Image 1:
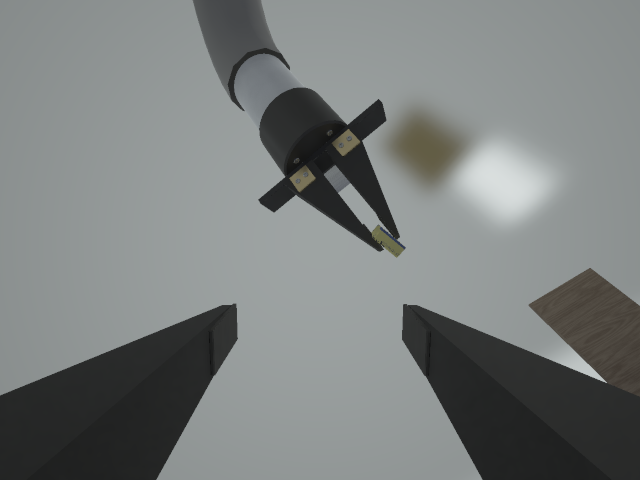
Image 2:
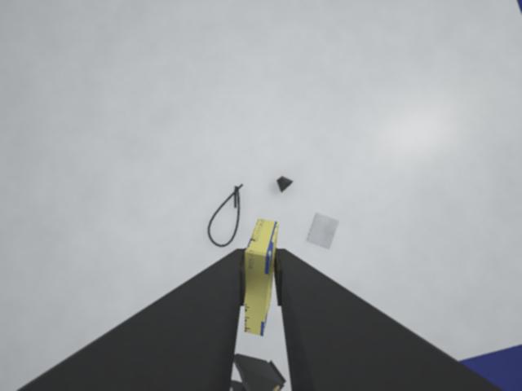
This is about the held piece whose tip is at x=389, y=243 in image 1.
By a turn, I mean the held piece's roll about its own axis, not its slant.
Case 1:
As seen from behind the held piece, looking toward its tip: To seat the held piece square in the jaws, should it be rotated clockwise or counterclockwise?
counterclockwise
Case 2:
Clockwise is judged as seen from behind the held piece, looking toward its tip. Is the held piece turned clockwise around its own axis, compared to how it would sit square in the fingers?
yes
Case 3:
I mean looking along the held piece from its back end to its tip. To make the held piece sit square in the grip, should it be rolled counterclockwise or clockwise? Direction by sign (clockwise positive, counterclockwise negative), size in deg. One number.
-13
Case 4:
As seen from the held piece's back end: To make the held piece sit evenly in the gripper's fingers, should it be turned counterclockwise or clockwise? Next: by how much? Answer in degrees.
13° counterclockwise
